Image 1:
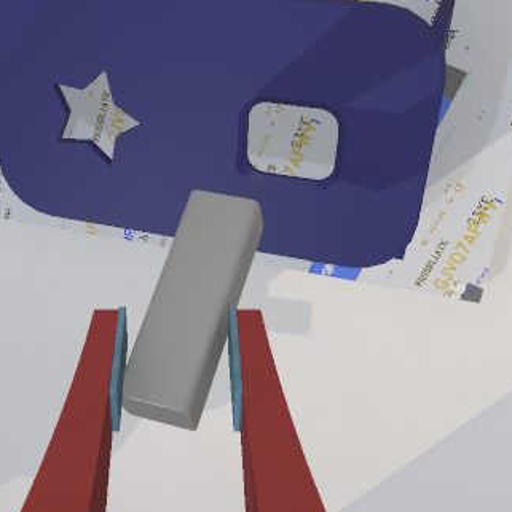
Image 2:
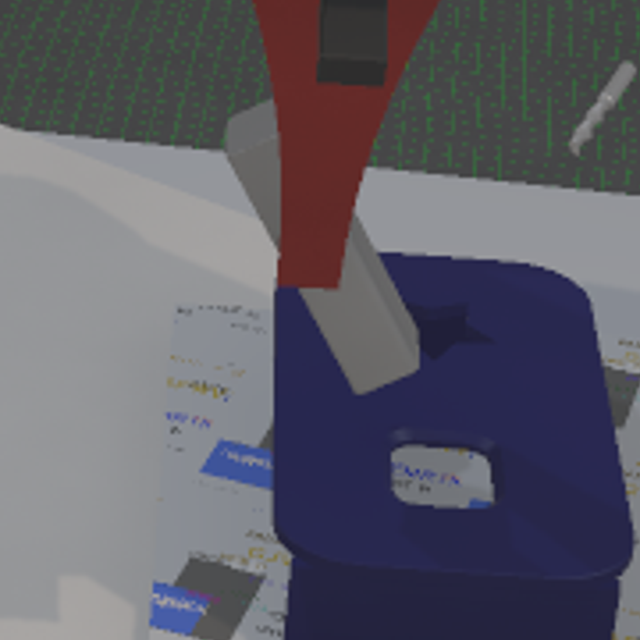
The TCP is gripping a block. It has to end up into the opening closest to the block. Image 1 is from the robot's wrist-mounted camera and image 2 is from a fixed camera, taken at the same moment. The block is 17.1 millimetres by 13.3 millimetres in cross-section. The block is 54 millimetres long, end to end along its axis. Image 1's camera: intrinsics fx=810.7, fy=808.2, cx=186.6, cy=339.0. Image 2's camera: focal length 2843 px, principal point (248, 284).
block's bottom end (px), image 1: (227, 209)
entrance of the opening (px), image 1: (289, 145)
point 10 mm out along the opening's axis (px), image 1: (279, 161)
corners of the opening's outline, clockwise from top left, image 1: (246, 102), (339, 113), (331, 186), (243, 173)
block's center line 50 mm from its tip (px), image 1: (161, 398)
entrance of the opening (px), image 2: (443, 467)
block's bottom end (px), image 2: (386, 361)
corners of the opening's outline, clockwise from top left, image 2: (391, 431), (489, 438), (497, 504), (394, 497)
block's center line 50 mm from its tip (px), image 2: (267, 139)
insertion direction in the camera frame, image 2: [-0.08, 0.87, 0.48]
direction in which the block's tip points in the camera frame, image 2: [0.44, 0.80, 0.41]
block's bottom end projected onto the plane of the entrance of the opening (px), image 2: (378, 432)
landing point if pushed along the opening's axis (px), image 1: (245, 183)
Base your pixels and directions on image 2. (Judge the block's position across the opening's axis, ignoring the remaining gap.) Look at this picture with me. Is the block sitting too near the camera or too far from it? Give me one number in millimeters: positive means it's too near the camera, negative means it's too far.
-9.2 mm
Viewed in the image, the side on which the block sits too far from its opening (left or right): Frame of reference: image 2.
Left
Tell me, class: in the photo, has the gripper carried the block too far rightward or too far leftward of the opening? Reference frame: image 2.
It has carried it too far leftward.
